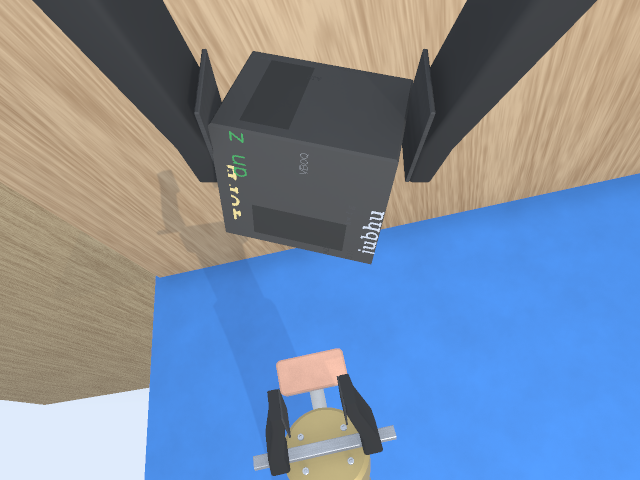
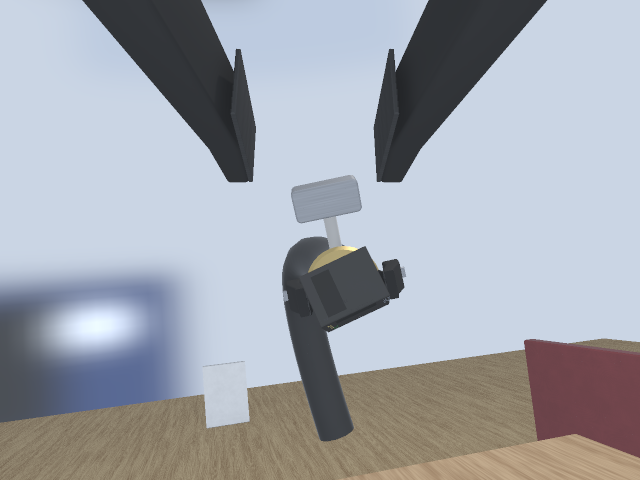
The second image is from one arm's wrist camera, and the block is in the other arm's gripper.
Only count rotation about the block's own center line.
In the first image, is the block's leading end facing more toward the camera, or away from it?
away
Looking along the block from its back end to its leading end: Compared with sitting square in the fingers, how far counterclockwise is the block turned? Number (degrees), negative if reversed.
-13
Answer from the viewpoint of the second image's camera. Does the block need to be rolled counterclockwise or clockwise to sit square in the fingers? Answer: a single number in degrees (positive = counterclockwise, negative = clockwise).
-13
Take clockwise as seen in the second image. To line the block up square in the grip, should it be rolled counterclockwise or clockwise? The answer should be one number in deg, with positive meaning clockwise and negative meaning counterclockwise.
13
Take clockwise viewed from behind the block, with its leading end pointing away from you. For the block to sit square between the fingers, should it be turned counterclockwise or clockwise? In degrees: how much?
counterclockwise, 13°
